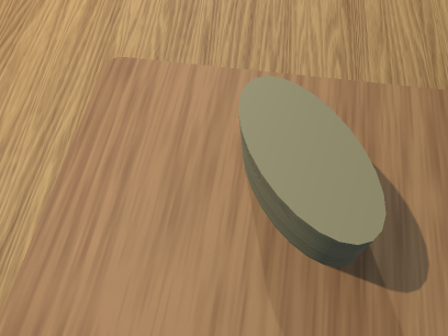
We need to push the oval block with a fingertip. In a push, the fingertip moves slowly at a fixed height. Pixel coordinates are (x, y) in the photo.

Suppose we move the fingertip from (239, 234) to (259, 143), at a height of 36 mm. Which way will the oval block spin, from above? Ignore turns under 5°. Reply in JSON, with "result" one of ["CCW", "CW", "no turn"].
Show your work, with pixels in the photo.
In the photo, it goes mostly up.
The center of mass is at (302, 171). Projected to the push's height, it's at (306, 155).
The push's line passes left of the center of mass.
Pushing up, left of the center of mass, turns it clockwise.
Answer: {"result": "CW"}
